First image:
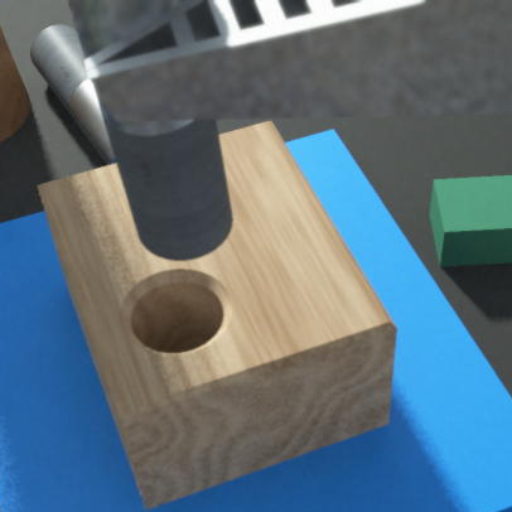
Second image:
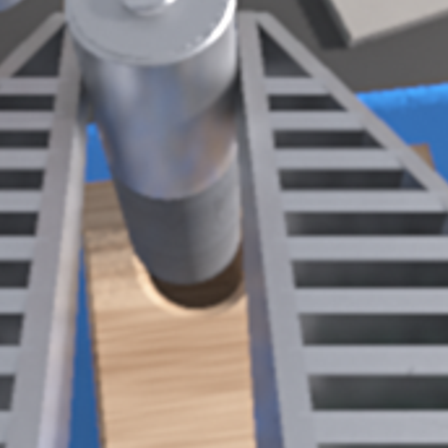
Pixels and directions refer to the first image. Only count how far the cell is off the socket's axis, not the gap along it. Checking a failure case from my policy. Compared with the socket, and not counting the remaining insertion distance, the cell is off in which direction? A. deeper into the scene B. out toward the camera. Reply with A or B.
B
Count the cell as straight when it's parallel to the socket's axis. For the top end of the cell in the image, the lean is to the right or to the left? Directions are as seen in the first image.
left
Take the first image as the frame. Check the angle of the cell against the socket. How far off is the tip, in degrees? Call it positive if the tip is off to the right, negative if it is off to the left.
+3.2°
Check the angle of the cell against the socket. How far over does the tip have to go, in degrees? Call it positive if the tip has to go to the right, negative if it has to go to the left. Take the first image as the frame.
-3.2°
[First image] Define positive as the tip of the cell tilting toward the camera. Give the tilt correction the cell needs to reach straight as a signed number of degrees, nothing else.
4.9
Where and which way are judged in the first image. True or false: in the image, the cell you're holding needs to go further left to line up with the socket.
True
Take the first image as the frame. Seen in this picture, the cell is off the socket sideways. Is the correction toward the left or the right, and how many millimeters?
Toward the left, 5 mm
